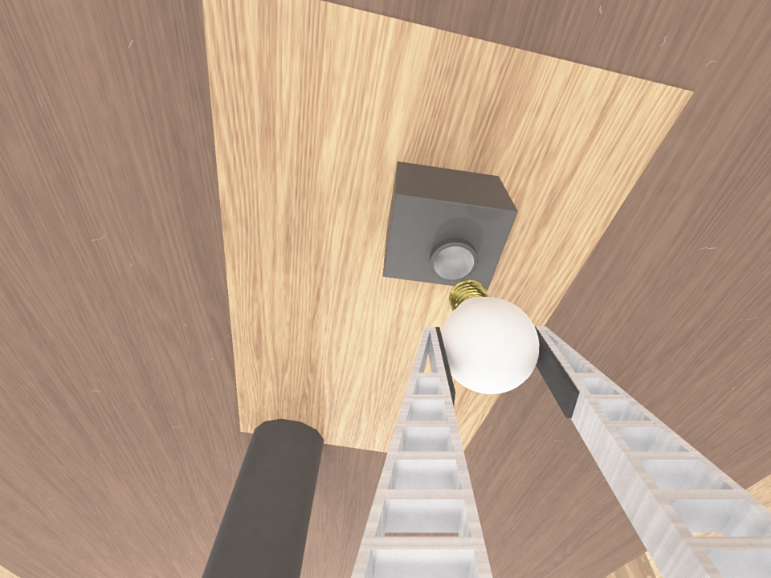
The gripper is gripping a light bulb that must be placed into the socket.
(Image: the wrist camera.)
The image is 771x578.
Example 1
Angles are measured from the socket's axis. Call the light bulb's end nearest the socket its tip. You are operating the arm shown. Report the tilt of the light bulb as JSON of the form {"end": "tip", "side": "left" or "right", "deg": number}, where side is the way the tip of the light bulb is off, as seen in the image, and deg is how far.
{"end": "tip", "side": "left", "deg": 5}
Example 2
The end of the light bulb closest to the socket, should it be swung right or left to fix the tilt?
It should be swung right.
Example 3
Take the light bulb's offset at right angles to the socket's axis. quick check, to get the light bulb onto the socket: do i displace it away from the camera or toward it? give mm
toward the camera, 11.5 mm
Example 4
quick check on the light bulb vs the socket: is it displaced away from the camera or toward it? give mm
away from the camera, 11.5 mm
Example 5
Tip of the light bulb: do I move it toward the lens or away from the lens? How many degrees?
Toward the lens, 10°
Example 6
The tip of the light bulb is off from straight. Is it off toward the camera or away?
away
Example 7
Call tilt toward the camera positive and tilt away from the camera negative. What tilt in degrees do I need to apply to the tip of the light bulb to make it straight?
+10°
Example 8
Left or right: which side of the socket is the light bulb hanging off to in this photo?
right
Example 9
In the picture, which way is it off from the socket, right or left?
right
